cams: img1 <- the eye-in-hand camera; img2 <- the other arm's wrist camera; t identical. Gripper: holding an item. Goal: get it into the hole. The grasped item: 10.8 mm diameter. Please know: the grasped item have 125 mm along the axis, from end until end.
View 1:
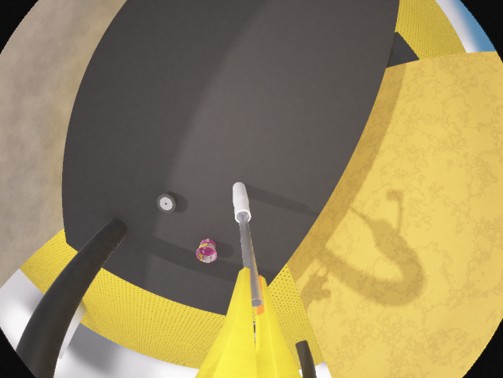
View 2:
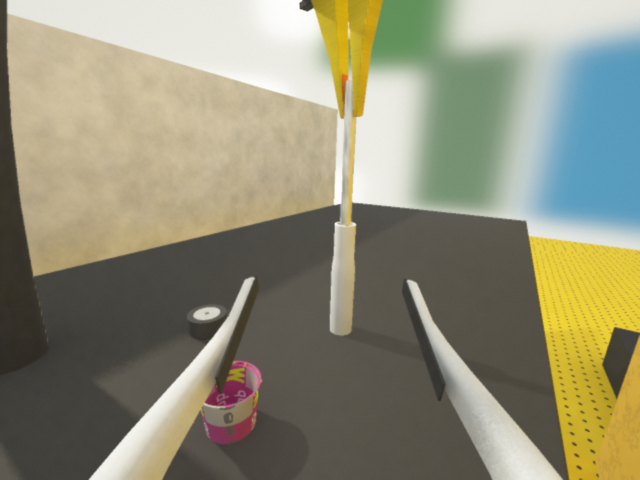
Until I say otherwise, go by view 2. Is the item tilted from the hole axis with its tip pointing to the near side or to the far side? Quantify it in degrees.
0°
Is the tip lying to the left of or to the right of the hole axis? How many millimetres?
0 mm
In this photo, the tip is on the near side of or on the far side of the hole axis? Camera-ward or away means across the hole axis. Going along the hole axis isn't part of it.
Near side
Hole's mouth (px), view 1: (243, 216)
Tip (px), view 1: (243, 218)
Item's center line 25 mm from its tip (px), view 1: (244, 229)
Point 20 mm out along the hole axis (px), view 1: (244, 224)
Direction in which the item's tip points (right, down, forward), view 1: [-0.09, -0.32, 0.94]
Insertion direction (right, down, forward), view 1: [-0.10, -0.32, 0.94]
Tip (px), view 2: (345, 224)
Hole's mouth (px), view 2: (345, 223)
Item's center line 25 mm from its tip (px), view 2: (346, 198)
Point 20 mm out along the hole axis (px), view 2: (346, 203)
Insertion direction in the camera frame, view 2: [-0.02, 0.96, 0.27]
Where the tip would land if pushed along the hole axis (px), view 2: (345, 224)
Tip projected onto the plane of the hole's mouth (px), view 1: (243, 218)
